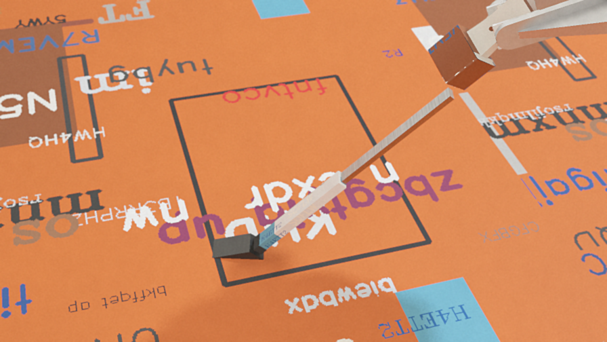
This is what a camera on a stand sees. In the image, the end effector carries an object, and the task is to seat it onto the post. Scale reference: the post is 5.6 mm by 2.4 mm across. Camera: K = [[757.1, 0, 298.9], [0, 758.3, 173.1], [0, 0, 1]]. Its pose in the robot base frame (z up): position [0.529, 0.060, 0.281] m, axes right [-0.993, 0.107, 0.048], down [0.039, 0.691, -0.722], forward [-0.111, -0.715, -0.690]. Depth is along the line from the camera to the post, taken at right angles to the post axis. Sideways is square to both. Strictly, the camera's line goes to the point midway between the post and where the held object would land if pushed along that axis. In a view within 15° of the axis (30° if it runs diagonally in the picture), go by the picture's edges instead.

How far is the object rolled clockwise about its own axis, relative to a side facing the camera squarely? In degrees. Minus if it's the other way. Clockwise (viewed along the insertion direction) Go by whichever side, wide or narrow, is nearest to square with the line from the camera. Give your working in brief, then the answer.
Across its leading end, its midline runs from (436, 53) to (455, 87)
Square to the camera, that would run from (431, 53) to (459, 87)
So it's rolled about 29° clockwise
Final answer: 29

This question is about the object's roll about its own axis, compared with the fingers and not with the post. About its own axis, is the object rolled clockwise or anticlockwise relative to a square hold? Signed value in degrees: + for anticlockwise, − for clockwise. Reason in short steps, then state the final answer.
Across its leading end, its midline runs from (436, 53) to (455, 87)
Square in the fingers, that would run from (442, 57) to (448, 83)
So it's rolled about 28° anticlockwise
Final answer: 28

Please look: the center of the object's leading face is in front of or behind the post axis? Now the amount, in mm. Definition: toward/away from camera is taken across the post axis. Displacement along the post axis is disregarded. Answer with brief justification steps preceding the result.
Leading end at (445, 70), post at (451, 93)
Gap along the axis ≈ 4.9 mm
Pushed straight on, it lands at (436, 78)
Its miss has a component of 2.0 px toward the viewer
Scale that way ≈ 0.85 px/mm
Offset = 2.0 / 0.85 = 2.4 mm
Final answer: In front, 2.4 mm

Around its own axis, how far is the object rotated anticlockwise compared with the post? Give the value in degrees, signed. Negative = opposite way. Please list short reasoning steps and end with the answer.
Across its leading end, its midline runs from (436, 53) to (455, 87)
Matched to the post, that would run from (442, 57) to (448, 83)
So it's rolled about 28° anticlockwise
Final answer: 28

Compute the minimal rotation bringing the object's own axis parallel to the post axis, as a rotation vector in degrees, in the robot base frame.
[0, 0, 0]

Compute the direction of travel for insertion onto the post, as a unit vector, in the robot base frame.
[0.61, -0.07, -0.79]
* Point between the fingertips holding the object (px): (492, 28)
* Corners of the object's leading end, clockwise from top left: (426, 49), (446, 57), (464, 91), (445, 84)
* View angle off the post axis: 71°
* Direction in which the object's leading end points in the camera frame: [-0.66, 0.54, 0.53]
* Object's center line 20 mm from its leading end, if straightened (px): (486, 37)
